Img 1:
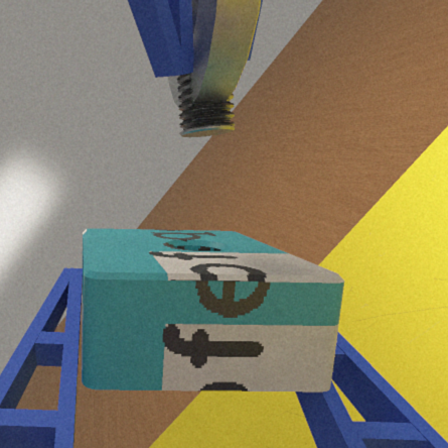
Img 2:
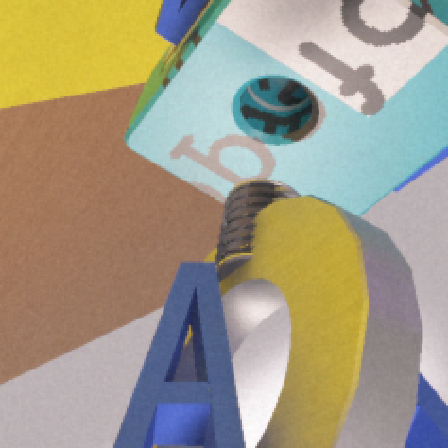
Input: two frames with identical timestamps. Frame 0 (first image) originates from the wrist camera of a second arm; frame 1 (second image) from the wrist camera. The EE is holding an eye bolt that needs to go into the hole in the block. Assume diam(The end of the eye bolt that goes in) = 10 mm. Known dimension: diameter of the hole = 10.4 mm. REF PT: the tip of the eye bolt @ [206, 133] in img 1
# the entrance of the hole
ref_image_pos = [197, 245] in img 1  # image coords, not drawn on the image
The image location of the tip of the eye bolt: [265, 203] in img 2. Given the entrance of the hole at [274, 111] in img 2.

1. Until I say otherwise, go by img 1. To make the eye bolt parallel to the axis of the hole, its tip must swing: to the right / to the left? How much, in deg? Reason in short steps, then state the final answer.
Tip at [206, 133]
20 mm back along its center line: [202, 17]
If it were straight, that would be at [215, 14]
The difference has a component of 13.2 px to the left
At about 5.93 px/mm, that's 13.2 / 5.93 = 2.2 mm
Its back end leans asin(2.2 / 20) = 6° that way, so its tip points to the right
=> left, 6°
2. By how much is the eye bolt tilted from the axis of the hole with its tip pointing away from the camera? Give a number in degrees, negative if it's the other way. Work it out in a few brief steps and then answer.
If it were straight, the eye bolt would be seen about 95° from end-on
It's seen about 97° from end-on
Its back end leans 97 - 95 = 2° further from the camera, so its tip points nearer to the camera
=> -2
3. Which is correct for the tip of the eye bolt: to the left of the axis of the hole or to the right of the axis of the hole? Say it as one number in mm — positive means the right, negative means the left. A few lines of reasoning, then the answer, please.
Tip at [206, 133], hole at [197, 245]
Gap along the axis ≈ 21.0 mm
Pushed straight in, it lands at [199, 247]
Its miss has a component of 1.5 px to the right
Scale that way ≈ 5.33 px/mm
Offset = 1.5 / 5.33 = 0.3 mm
=> 0.3
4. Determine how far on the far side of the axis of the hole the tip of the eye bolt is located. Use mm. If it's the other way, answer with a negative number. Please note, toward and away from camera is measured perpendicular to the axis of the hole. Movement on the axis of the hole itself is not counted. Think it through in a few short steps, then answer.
Img 1: tip at [206, 133], hole at [197, 245]
Img 2: tip at [265, 203], hole at [274, 111]
Let g be the gap along the axis, d the offset away from img 1's camera, and s the offset to the right in img 1
s ≈ 0.3 mm
In img 1 it looks 20.4 mm out along the axis: 0.99 g + 0.17 d = 20.4
In img 2 it looks 1.2 mm across the axis (right is positive): -0.68 d - 0.74 s = 1.2
Solving: g = 21.0 mm, d = -2.1 mm
=> -2.1
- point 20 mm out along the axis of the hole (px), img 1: [205, 140]
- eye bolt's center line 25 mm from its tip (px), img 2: [243, 386]
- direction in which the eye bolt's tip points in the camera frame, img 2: [0.21, -0.77, 0.61]
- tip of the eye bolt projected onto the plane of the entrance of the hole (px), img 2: [285, 103]
